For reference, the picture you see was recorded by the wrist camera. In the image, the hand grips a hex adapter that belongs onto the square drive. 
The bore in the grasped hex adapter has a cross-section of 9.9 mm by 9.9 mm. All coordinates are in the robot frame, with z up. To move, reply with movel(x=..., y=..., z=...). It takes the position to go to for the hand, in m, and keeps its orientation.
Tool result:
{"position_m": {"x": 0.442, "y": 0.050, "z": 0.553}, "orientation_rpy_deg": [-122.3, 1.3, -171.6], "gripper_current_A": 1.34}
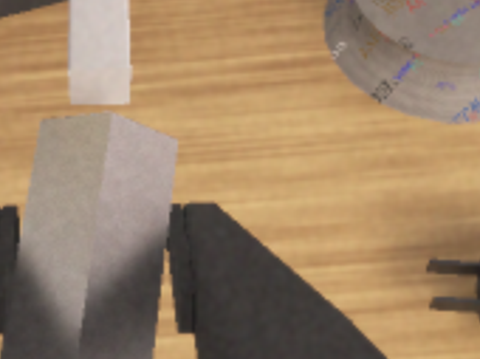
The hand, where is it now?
{"x": 0.442, "y": 0.050, "z": 0.553}
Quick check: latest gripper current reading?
1.34 A
